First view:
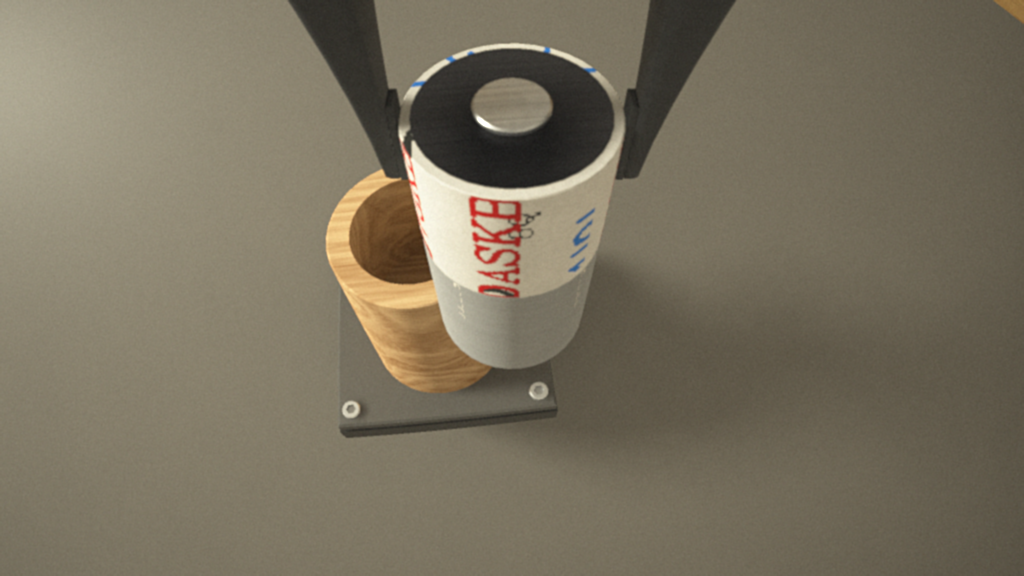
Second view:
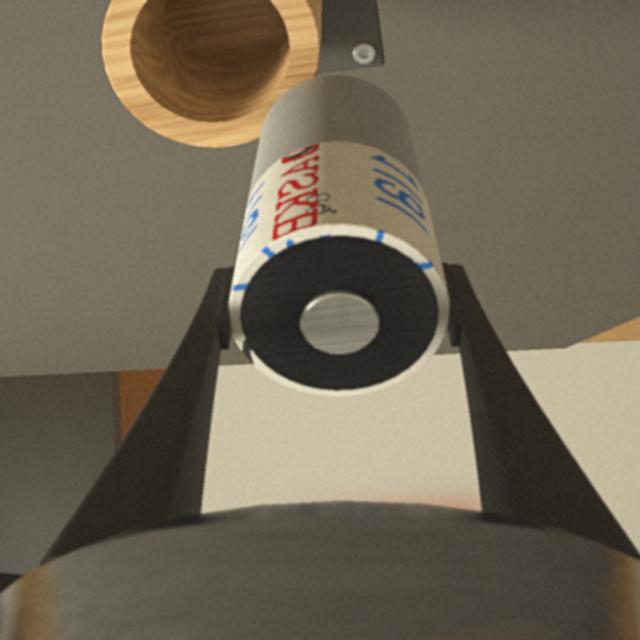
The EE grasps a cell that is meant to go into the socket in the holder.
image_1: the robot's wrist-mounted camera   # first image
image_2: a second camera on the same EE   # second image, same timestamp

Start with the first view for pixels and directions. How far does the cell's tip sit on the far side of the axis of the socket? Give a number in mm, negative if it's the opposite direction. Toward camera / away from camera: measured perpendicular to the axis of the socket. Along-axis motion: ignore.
-27
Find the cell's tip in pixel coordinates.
(511, 303)
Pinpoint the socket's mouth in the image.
(412, 227)
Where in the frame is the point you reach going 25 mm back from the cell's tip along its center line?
(511, 244)
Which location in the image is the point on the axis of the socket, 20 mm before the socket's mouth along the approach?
(399, 178)
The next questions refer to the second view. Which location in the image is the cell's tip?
(335, 144)
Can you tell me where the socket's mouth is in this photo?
(208, 50)
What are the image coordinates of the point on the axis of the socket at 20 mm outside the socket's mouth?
(193, 82)
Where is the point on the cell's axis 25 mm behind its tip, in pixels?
(337, 200)
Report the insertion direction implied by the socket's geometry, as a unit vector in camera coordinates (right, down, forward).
[0.04, -0.68, 0.74]
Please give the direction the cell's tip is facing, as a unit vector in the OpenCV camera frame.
[0.04, -0.68, 0.74]
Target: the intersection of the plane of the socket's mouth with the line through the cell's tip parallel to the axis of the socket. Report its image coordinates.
(335, 141)
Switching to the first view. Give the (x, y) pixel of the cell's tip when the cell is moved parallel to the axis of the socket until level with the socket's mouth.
(511, 306)
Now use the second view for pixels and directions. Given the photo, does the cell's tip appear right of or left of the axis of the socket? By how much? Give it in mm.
30 mm right
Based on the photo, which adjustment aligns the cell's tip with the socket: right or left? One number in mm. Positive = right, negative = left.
-30
